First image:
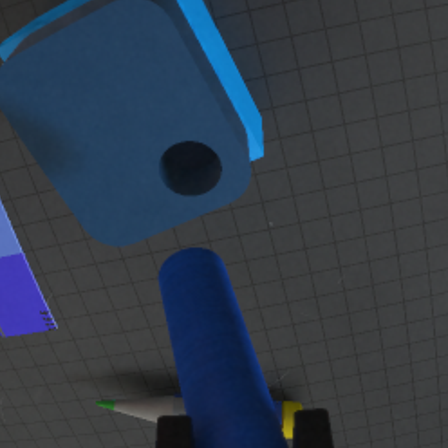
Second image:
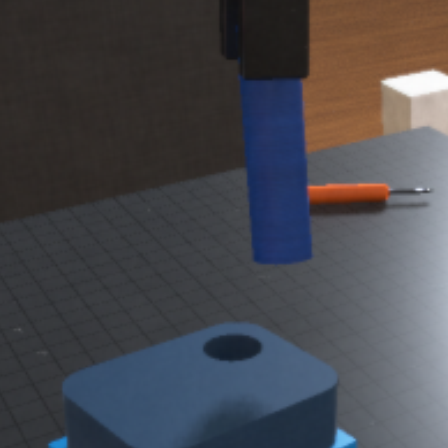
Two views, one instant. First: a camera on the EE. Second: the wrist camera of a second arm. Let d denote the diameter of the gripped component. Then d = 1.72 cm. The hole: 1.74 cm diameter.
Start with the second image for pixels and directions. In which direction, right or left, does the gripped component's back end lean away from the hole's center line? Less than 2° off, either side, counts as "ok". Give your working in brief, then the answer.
Tip at (282, 257)
30 mm back along its center line: (275, 155)
If it were straight, that would be at (282, 159)
The difference has a component of 6.5 px left
At about 3.58 px/mm, that's 6.5 / 3.58 = 1.8 mm
Its back end leans asin(1.8 / 30) = 3° that way, so its tip points right
Answer: Left

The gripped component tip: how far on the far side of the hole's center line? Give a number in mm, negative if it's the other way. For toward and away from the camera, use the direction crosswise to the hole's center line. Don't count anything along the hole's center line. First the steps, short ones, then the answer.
The second image: tip at (282, 257), hole at (233, 347)
The first image: tip at (192, 275), hole at (190, 169)
Let g be the gap along the axis, d the offset away from the second image's camera, and s the offset to the right in the second image
s ≈ 14.7 mm
In the second image it looks 25.7 mm out along the axis: 0.89 g + 0.46 d - 0.01 s = 25.7
In the first image it looks 2.1 mm across the axis (right is positive): 1.0 d - 0.1 s = 2.1
Solving: g = 27.2 mm, d = 3.6 mm
Answer: 3.6

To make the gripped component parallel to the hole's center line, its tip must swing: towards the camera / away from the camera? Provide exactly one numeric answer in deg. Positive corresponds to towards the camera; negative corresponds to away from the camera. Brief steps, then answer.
Tip at (282, 257)
30 mm back along its center line: (275, 155)
If it were straight, that would be at (282, 159)
The difference has a component of 5.8 px away from the camera
At about 1.08 px/mm, that's 5.8 / 1.08 = 5.4 mm
Its back end leans asin(5.4 / 30) = 10° that way, so its tip points towards the camera
Answer: -10

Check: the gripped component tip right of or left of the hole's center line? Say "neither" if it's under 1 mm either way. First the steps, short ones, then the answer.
Tip at (282, 257), hole at (233, 347)
Gap along the axis ≈ 27.4 mm
Pushed straight in, it lands at (282, 340)
Its miss has a component of 49.9 px right
Scale that way ≈ 3.39 px/mm
Offset = 49.9 / 3.39 = 14.7 mm
Answer: Right

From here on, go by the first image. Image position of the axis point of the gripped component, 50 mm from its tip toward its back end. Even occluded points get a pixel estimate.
(234, 426)

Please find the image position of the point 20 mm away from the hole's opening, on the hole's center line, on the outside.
(187, 209)

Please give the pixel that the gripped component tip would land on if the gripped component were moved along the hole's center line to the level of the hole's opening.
(194, 215)
